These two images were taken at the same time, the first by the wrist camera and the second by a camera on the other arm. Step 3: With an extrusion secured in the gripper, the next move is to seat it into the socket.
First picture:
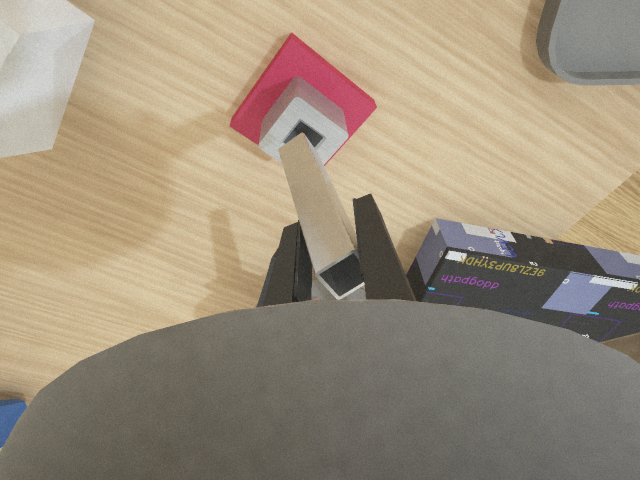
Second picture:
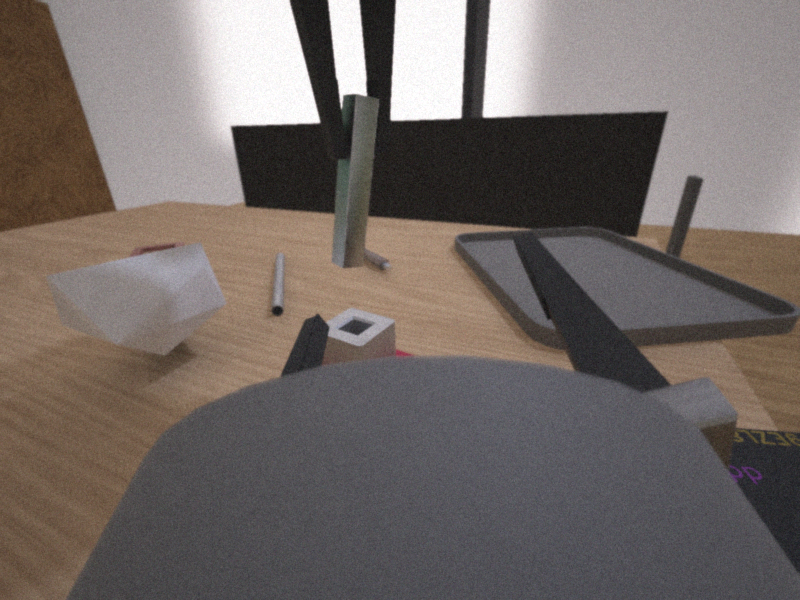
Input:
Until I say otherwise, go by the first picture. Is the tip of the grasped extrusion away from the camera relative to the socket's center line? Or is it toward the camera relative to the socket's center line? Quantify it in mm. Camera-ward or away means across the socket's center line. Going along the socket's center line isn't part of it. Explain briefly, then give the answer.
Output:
The first picture: leading end at (298, 152), socket at (303, 141)
The second picture: leading end at (347, 264), socket at (355, 325)
Let g be the gap along the axis, d the offset away from the first picture's camera, and s the offset to the right in the first picture
s ≈ -1.7 mm
In the first picture it looks 3.5 mm out along the axis: 0.45 g + 0.9 d + 0.01 s = 3.5
In the second picture it looks 25.9 mm out along the axis: 0.88 g - 0.47 d - 0.02 s = 25.9
Solving: g = 24.8 mm, d = -8.5 mm
So: toward, 8.5 mm

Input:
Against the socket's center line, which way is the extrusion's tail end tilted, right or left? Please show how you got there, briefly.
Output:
Leading end at (298, 152)
50 mm back along its center line: (332, 239)
If it were straight, that would be at (299, 252)
The difference has a component of 32.8 px right
At about 4.25 px/mm, that's 32.8 / 4.25 = 7.7 mm
Its tail end leans asin(7.7 / 50) = 9° that way, so its leading end points left
So: right

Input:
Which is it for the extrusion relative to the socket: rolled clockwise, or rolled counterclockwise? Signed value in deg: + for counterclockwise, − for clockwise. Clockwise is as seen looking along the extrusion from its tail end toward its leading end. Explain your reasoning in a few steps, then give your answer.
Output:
Across its leading end, its midline runs from (286, 160) to (311, 143)
Matched to the socket, that would run from (289, 164) to (307, 140)
So it's rolled about 19° clockwise
So: -19

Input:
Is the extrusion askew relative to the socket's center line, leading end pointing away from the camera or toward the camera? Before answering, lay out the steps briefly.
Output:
Leading end at (298, 152)
50 mm back along its center line: (332, 239)
If it were straight, that would be at (299, 252)
The difference has a component of 10.4 px toward the camera
At about 3.25 px/mm, that's 10.4 / 3.25 = 3.2 mm
Its tail end leans asin(3.2 / 50) = 4° that way, so its leading end points away from the camera
So: away

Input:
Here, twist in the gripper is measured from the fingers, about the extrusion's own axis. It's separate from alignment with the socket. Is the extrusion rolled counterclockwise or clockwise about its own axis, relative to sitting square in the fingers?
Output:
counterclockwise

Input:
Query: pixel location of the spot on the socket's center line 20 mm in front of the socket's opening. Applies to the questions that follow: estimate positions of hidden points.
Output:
(304, 167)

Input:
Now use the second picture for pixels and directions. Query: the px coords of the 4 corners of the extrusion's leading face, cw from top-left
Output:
(330, 261), (351, 260), (363, 266), (342, 268)

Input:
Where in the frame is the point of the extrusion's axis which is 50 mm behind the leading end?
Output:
(357, 136)

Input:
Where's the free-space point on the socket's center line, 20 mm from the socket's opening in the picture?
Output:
(351, 282)

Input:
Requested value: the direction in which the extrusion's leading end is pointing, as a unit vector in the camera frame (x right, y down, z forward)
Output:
[-0.13, 0.93, 0.34]

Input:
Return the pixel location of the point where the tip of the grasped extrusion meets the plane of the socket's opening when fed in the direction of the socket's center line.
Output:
(351, 316)

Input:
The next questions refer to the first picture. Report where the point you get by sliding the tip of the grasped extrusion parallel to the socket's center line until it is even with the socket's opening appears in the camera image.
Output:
(298, 120)

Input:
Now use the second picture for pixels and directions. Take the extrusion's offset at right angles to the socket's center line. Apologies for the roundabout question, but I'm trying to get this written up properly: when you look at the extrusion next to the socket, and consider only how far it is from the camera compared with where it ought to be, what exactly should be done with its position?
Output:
Move it closer to the camera
